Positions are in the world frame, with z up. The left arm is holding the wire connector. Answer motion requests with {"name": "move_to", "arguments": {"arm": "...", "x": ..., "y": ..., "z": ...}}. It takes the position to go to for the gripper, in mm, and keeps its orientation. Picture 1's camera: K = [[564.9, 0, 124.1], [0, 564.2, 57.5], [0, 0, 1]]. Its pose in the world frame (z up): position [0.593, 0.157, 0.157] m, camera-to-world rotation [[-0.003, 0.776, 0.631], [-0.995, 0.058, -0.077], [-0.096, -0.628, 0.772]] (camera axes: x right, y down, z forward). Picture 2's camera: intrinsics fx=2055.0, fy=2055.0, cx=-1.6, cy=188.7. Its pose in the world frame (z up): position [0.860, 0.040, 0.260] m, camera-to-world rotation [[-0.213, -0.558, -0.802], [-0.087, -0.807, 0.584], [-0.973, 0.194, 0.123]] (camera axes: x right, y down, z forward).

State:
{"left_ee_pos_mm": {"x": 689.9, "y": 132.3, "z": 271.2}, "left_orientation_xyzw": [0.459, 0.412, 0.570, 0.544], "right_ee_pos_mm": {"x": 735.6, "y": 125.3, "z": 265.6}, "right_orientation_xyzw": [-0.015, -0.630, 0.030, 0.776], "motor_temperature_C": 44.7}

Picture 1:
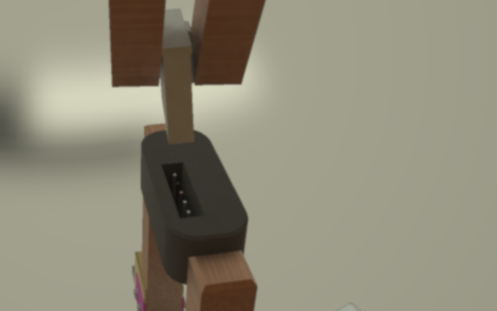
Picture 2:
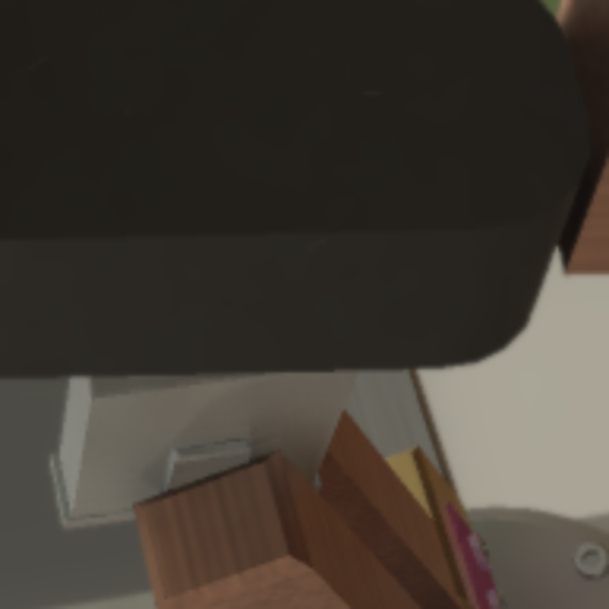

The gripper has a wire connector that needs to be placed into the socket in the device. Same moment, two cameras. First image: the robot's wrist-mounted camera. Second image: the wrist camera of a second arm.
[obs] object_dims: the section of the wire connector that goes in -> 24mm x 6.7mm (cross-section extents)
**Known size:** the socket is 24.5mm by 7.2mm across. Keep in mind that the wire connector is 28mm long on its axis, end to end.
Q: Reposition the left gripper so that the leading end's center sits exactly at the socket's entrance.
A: {"name": "move_to", "arguments": {"arm": "left", "x": 713.8, "y": 130.3, "z": 265.8}}
